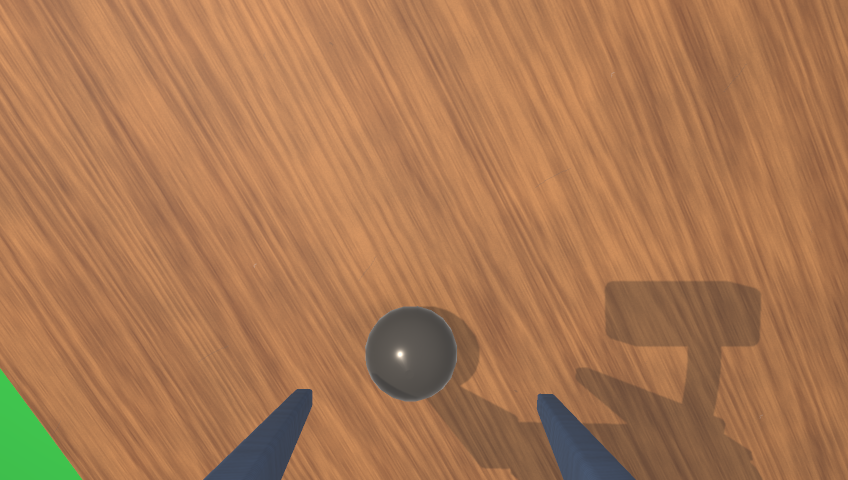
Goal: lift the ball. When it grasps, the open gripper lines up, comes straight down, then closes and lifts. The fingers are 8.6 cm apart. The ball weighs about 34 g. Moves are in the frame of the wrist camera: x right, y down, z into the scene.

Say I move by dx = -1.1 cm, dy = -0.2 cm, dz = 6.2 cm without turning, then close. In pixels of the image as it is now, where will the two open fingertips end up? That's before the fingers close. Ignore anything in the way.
(322, 349) and (484, 352)

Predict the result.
It's held firmly, and lifts cleanly.

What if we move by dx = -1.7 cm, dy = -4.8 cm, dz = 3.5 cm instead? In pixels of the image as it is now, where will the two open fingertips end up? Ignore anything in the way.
(295, 266) and (480, 269)

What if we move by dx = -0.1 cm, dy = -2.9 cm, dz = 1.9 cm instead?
(321, 312) and (522, 315)
